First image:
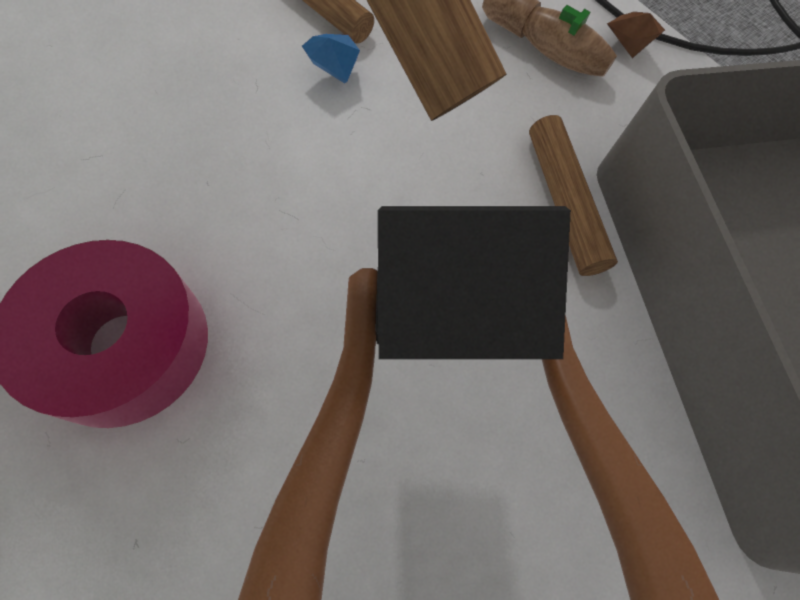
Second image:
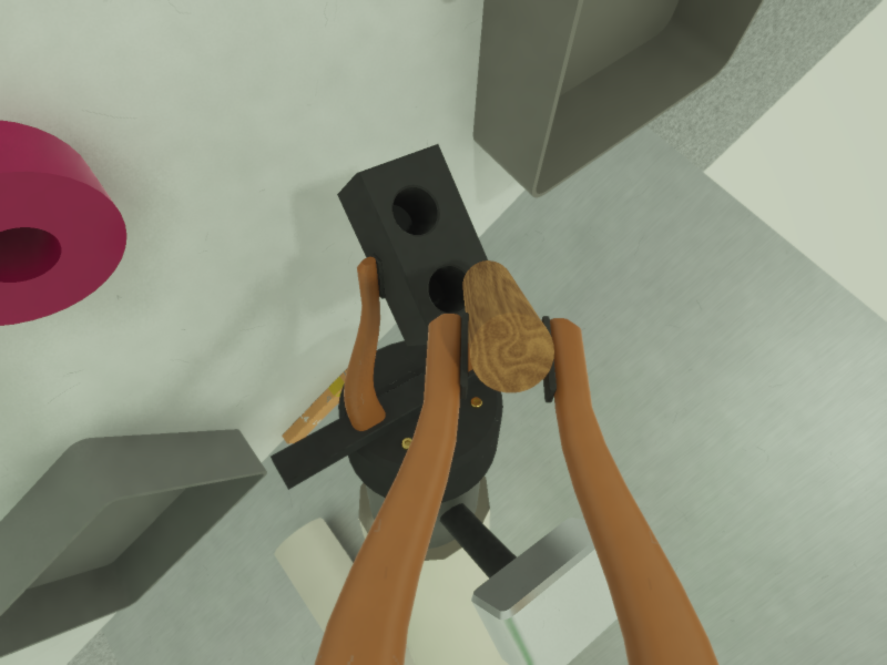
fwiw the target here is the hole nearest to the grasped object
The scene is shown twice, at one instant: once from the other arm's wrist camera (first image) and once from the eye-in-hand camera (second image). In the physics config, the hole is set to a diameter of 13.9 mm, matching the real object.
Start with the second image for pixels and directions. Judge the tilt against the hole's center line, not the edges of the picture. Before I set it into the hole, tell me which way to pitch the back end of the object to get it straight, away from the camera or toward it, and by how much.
Away from the camera by 29°

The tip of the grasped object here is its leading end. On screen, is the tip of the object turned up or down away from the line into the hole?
up

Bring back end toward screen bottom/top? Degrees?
Toward screen top, 10°

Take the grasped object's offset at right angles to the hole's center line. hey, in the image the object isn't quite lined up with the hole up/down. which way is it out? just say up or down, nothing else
down

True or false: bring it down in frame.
False

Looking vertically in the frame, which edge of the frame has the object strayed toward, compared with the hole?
The bottom edge

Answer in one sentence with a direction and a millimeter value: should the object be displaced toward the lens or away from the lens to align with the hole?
It should be displaced 2.5 mm toward the lens.

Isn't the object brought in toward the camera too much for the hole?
No

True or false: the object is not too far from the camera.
False
